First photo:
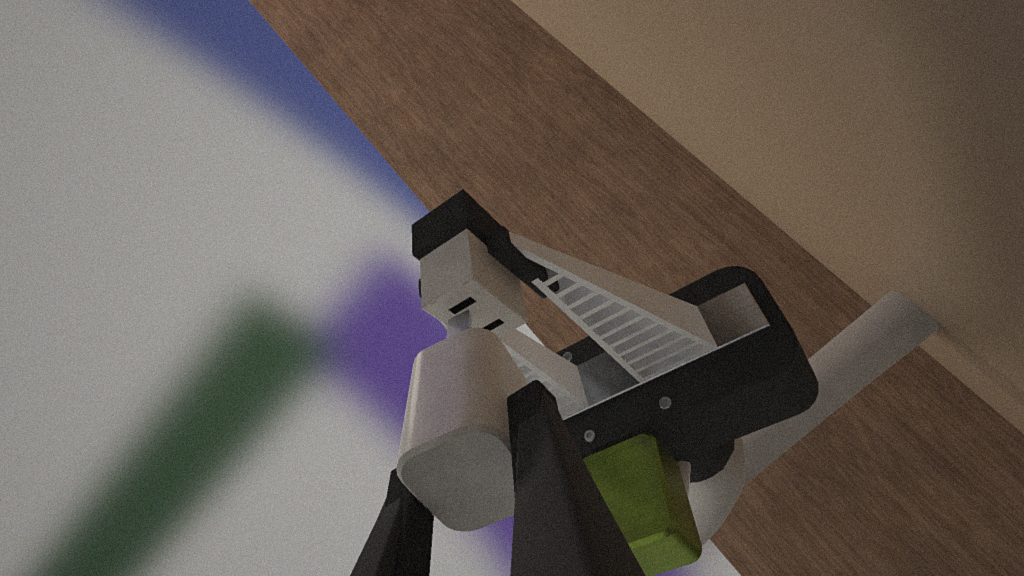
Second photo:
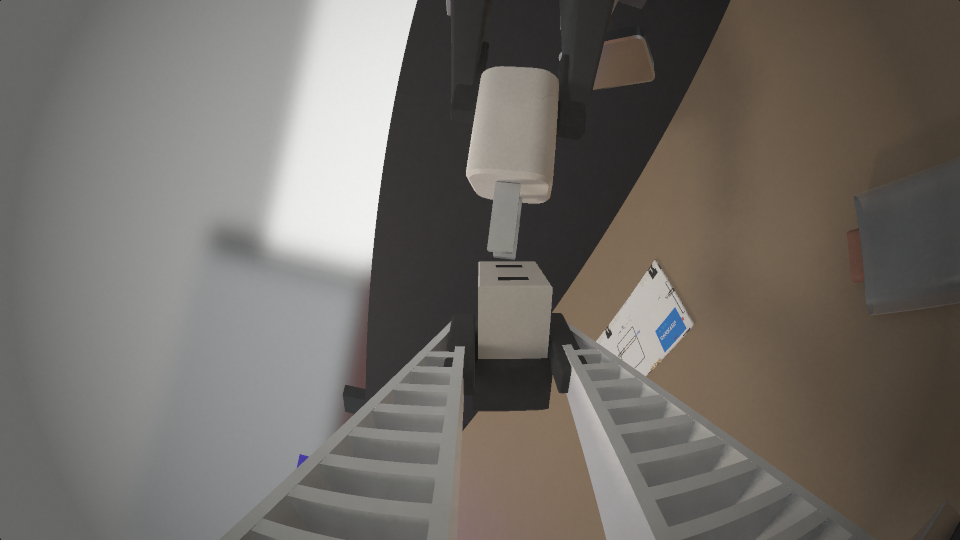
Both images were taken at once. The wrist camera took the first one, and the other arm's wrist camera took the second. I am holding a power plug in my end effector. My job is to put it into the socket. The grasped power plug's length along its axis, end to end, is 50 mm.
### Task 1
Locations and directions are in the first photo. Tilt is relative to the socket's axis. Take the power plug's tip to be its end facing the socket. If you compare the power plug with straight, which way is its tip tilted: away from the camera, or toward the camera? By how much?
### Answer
Away from the camera, 19 degrees
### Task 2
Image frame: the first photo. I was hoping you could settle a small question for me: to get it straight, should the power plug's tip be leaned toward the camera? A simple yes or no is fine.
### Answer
Yes
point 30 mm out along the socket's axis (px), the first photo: (489, 414)
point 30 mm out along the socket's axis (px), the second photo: (512, 156)
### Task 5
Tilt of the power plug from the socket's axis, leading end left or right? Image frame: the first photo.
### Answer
right
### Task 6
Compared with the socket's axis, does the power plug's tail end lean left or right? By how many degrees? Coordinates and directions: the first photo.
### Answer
left, 4°
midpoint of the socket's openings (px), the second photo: (511, 271)
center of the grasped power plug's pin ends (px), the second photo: (502, 255)
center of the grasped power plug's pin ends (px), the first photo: (471, 333)
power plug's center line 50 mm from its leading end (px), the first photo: (471, 483)
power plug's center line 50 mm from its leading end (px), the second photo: (520, 91)
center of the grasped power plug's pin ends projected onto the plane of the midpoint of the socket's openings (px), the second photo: (501, 272)
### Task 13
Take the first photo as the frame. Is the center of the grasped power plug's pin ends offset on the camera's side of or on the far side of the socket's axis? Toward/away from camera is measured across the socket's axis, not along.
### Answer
far side
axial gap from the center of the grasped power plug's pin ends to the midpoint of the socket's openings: 4.4 mm
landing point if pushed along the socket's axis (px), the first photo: (470, 320)
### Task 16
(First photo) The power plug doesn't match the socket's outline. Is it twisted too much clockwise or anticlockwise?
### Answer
clockwise
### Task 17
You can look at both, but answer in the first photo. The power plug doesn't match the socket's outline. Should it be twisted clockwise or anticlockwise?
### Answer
anticlockwise
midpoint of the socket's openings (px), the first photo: (477, 316)
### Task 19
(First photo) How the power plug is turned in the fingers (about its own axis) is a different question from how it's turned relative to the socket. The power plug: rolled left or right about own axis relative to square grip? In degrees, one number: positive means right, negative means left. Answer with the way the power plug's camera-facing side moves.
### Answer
10
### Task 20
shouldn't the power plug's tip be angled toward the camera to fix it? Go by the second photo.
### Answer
no
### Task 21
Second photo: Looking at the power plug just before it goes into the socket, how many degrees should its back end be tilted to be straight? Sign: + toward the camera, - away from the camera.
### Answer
+18°
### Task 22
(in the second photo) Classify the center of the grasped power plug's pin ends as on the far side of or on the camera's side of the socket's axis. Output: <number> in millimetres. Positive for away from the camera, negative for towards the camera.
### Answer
-0.3
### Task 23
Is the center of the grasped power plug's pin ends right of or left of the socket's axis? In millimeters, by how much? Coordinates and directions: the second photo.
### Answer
left, 2.4 mm
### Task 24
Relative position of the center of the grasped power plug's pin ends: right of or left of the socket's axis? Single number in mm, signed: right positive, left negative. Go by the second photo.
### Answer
-2.4
